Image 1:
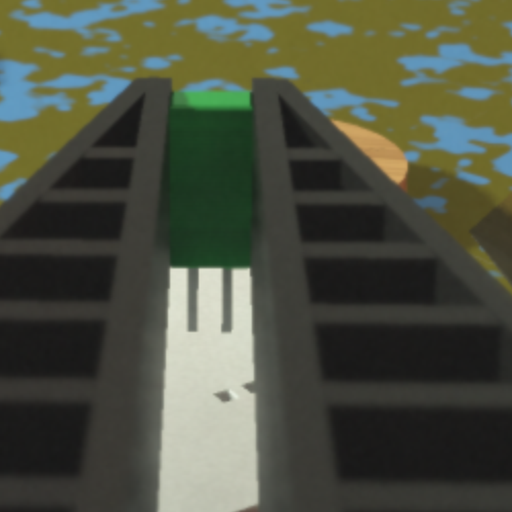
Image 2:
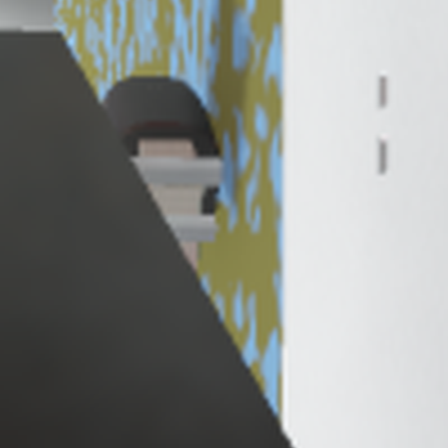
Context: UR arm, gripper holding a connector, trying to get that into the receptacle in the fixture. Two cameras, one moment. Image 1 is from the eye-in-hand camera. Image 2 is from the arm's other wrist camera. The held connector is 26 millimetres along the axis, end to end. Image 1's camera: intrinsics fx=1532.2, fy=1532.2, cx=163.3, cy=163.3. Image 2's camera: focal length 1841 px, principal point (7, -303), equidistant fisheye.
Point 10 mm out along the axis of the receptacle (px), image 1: (241, 308)
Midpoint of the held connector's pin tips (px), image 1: (209, 329)
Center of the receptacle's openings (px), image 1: (240, 391)
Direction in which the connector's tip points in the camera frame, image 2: [1.00, 0.03, 0.01]
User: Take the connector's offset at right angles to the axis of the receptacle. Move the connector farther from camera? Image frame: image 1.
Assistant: Yes
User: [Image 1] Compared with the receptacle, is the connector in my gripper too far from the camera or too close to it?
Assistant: It's too close to the camera.
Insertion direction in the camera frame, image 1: [0.00, 0.92, 0.39]
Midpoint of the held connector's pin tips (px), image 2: (217, 200)
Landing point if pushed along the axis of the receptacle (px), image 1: (209, 404)
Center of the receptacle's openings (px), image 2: (383, 122)
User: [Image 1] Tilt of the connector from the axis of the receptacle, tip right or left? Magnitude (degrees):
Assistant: 0.0°
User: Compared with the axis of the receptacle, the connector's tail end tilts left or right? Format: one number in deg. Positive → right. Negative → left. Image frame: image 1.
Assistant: 0.0
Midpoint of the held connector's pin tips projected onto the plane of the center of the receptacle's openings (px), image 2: (385, 200)
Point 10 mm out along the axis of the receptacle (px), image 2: (196, 121)
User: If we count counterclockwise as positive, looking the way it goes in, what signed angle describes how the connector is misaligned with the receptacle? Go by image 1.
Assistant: -32.3°
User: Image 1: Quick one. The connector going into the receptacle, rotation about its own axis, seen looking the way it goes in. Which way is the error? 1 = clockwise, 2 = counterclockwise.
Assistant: 1
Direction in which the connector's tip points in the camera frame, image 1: [0.00, 0.92, 0.39]
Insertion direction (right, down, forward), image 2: [1.00, 0.03, 0.01]
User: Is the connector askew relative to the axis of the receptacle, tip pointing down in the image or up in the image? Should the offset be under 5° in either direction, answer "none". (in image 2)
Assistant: none
